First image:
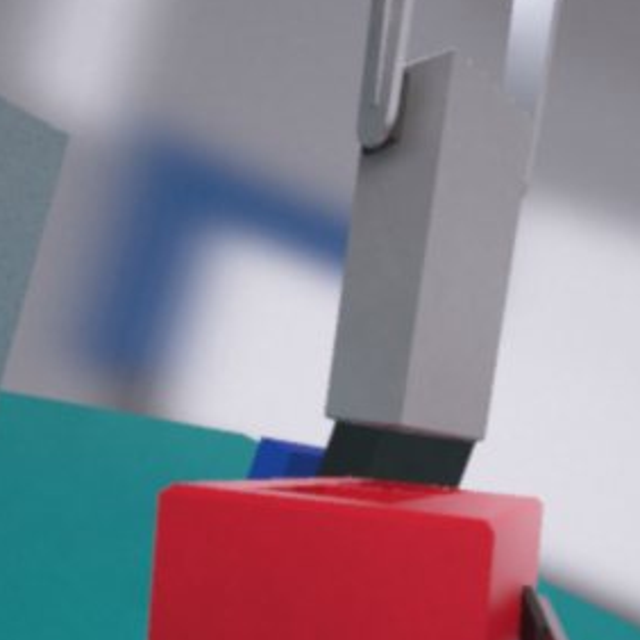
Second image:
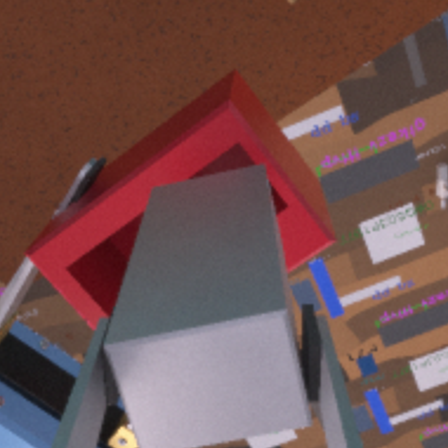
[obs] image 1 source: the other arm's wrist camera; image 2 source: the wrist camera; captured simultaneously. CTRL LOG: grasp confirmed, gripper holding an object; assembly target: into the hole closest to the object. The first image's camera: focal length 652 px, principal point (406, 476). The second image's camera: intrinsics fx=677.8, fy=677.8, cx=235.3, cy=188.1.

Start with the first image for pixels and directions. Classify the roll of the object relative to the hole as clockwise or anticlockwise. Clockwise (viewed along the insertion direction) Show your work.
Across its tip, its midline runs from (372, 426) to (443, 435)
Matched to the hole, that would run from (362, 424) to (452, 437)
So it's rolled about 24° clockwise
Answer: clockwise
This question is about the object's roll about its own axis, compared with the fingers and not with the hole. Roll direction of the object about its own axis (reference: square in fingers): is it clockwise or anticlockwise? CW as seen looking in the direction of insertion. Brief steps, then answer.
Across its tip, its midline runs from (372, 426) to (443, 435)
Square in the fingers, that would run from (379, 427) to (435, 434)
So it's rolled about 12° anticlockwise
Answer: anticlockwise
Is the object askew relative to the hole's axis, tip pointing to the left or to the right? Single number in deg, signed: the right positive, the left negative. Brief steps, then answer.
Tip at (406, 430)
50 mm back along its center line: (435, 230)
If it were straight, that would be at (424, 230)
The difference has a component of 10.9 px to the right
At about 4.01 px/mm, that's 10.9 / 4.01 = 2.7 mm
Its rear end leans asin(2.7 / 50) = 3° that way, so its tip points to the left
Answer: -3
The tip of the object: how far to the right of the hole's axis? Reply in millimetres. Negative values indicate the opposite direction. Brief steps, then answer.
Tip at (406, 430), hole at (406, 487)
Gap along the axis ≈ 14.2 mm
Pushed straight in, it lands at (401, 486)
Its miss has a component of 5.3 px to the left
Scale that way ≈ 3.96 px/mm
Offset = 5.3 / 3.96 = 1.3 mm
Answer: -1.3
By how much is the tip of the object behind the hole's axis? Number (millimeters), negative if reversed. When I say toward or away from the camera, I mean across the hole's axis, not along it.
1.6
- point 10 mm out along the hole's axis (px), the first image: (410, 447)
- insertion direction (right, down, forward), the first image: [-0.09, 1.00, 0.04]
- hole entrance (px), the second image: (220, 205)
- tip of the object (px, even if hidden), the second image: (218, 214)
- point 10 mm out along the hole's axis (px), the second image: (219, 216)
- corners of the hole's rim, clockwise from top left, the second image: (153, 204), (238, 141), (288, 206), (204, 265)
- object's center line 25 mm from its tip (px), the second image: (216, 251)
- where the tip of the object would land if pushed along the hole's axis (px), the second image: (220, 199)
